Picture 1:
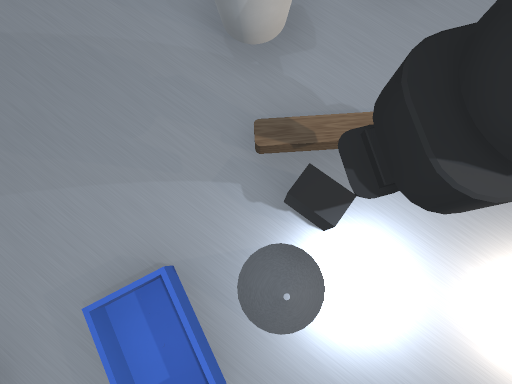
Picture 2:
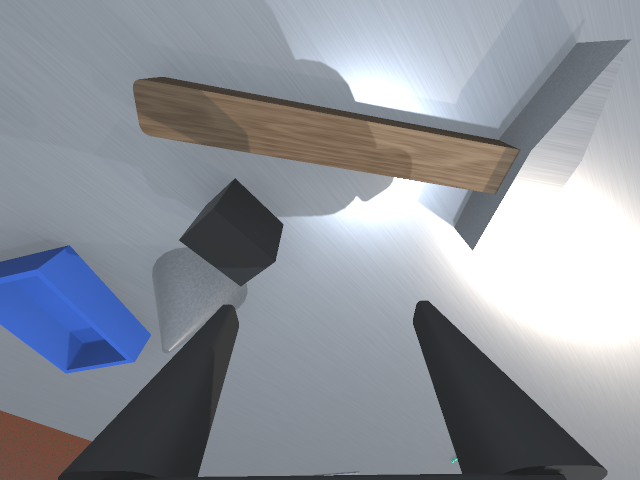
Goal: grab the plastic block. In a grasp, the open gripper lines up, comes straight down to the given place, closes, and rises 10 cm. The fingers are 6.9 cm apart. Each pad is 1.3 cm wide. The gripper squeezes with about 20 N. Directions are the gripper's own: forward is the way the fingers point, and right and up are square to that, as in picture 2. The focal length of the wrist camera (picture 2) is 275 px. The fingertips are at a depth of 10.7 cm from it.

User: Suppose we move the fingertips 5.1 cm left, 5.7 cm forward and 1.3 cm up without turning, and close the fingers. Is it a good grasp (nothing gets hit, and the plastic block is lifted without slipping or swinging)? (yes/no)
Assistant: yes

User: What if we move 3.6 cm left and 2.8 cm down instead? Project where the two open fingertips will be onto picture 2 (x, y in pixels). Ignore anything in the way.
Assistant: (169, 359) and (323, 357)

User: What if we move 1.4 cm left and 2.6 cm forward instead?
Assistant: (220, 273) and (368, 270)
